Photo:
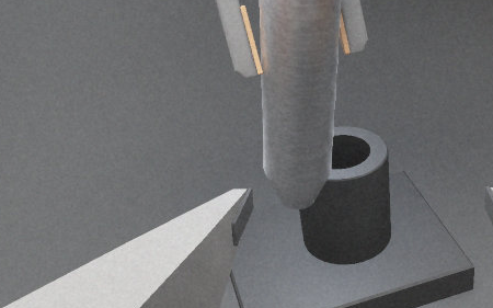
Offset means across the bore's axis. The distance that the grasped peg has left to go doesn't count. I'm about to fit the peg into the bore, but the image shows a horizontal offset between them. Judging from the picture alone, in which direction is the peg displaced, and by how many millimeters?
Left, 13.6 mm.
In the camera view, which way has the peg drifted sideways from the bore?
To the left
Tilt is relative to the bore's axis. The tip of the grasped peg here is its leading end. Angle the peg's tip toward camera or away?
toward
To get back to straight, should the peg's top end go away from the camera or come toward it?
Away
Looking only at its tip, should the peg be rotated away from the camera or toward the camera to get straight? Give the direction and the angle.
Toward the camera, 5°
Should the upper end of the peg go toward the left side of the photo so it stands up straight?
Yes
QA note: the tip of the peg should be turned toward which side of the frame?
Right
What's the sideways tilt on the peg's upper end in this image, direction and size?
Right, 7°
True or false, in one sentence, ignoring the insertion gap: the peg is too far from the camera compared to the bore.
False, it is not too far from the camera.
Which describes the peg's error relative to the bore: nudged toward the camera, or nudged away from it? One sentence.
It's nudged toward the camera.
